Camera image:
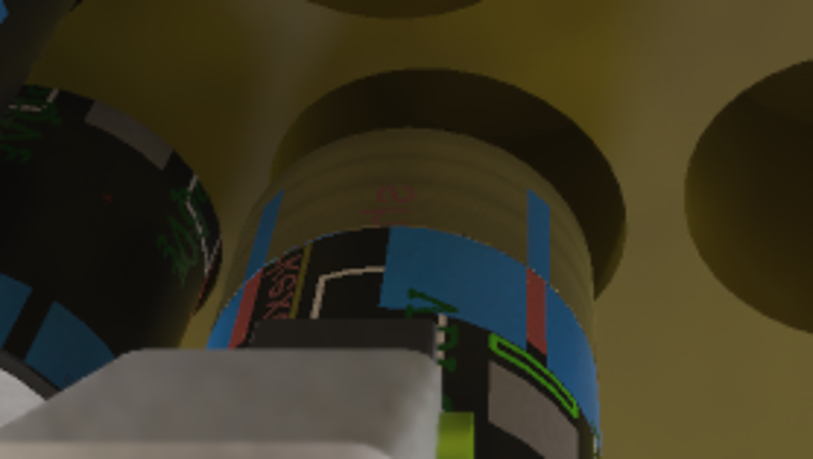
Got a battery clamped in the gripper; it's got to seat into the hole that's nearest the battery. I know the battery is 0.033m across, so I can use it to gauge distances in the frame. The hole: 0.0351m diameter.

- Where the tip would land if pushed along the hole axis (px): (429,215)
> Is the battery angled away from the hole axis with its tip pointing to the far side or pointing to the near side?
Far side
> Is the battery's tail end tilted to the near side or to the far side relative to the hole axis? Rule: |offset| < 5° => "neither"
Near side
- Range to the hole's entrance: 16.0 cm
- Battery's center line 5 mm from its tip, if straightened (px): (403,322)
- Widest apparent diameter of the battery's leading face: 358 px
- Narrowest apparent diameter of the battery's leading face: 298 px
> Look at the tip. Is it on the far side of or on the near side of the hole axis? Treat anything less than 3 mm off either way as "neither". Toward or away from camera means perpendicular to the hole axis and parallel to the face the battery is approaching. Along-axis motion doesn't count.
neither
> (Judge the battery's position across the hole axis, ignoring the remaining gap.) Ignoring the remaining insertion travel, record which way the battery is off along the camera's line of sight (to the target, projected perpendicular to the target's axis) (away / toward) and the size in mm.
Away, 0.6 mm
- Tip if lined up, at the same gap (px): (430,280)
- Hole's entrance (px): (445,214)
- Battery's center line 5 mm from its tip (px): (409,316)
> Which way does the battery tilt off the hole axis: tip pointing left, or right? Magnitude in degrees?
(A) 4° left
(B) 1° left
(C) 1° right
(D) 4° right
A
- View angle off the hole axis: 44°
